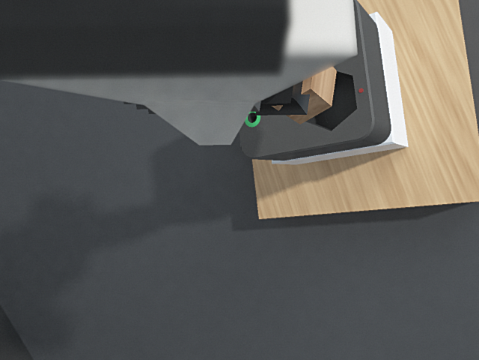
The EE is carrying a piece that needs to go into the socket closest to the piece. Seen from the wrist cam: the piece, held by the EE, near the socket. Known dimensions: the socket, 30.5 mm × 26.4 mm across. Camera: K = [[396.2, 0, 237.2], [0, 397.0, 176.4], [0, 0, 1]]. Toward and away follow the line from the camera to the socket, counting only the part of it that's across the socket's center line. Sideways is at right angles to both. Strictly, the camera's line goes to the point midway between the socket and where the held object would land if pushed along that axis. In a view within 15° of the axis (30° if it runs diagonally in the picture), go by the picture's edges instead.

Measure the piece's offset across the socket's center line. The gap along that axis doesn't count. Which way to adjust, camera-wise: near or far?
Far.

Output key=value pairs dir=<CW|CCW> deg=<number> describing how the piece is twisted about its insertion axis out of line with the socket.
dir=CW deg=12

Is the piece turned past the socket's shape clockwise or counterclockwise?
clockwise

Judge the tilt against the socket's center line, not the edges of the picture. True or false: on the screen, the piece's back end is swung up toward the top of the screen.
True

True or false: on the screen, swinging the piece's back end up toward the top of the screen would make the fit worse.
True

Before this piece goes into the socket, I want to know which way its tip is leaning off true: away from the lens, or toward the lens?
Toward the lens

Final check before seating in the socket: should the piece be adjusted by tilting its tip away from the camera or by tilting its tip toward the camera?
It should be adjusted by tilting its tip 6° away from the camera.
